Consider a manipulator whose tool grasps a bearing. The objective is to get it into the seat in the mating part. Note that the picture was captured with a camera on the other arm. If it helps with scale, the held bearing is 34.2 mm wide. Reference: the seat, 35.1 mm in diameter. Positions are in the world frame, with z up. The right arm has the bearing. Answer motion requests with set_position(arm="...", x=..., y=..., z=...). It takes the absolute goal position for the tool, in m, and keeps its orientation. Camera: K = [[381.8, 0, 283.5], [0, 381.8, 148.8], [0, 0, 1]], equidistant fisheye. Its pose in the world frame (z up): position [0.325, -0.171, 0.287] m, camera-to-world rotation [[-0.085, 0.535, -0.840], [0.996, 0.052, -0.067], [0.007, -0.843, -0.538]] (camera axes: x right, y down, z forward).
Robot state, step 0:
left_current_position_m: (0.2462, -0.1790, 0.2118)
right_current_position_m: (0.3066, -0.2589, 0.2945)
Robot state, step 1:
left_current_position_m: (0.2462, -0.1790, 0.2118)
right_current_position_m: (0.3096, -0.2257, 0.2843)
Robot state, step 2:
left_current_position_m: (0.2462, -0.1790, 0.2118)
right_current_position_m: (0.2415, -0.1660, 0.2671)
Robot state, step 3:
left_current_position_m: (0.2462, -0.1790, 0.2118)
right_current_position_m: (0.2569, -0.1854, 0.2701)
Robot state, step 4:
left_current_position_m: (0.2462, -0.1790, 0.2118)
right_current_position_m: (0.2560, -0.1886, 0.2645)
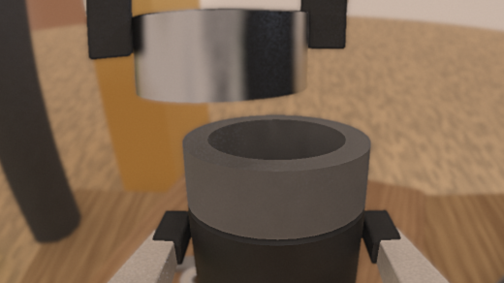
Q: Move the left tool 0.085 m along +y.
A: set_position(arm="left", x=0.2462, y=-0.0940, z=0.2118)
